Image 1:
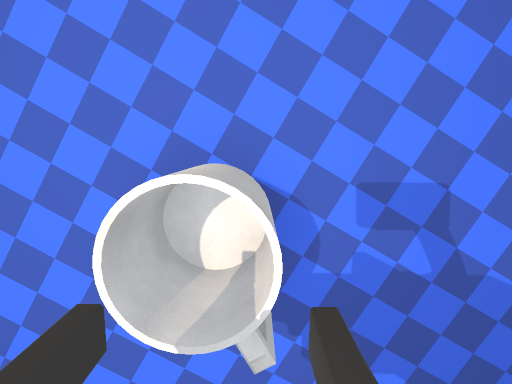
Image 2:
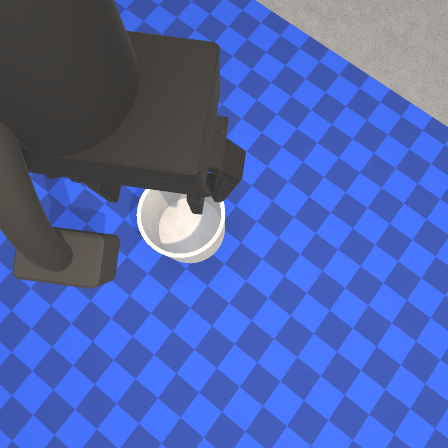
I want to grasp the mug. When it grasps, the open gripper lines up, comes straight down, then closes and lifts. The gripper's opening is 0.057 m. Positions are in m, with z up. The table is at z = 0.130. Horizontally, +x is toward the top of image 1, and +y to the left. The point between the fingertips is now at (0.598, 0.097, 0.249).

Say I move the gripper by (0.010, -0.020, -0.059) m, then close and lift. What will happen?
It's held firmly, and lifts cleanly.

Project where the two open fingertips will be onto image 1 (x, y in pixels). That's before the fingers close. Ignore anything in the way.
(209, 231) and (328, 233)
